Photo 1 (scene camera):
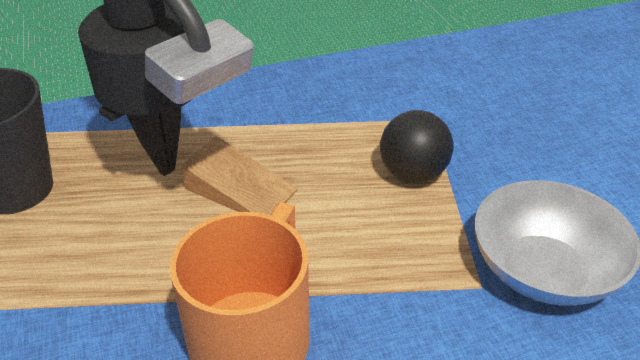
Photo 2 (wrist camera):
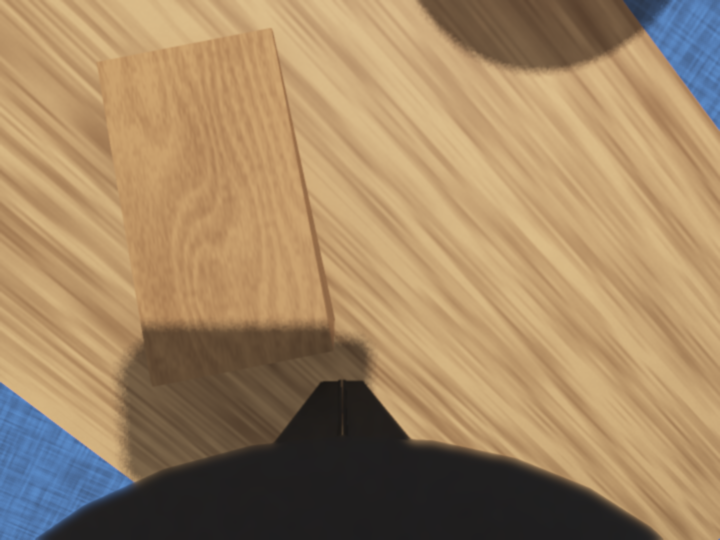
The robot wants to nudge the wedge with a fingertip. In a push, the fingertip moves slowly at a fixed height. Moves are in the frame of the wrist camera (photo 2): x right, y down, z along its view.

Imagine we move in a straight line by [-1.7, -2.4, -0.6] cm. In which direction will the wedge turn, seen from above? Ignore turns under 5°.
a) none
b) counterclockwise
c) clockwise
a
